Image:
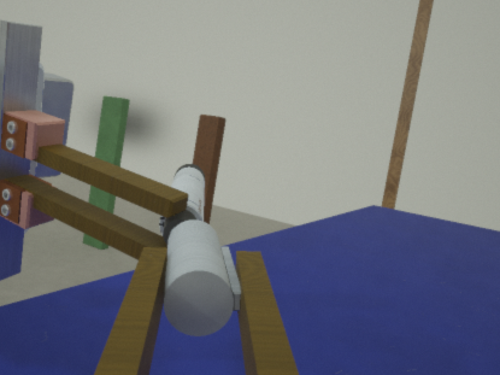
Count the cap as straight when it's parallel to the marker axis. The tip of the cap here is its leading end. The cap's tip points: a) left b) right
a
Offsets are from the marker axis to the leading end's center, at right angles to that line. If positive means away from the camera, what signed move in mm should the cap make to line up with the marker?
+1.5 mm
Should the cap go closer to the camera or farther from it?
Farther
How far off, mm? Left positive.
-5.8 mm
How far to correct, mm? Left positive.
5.8 mm
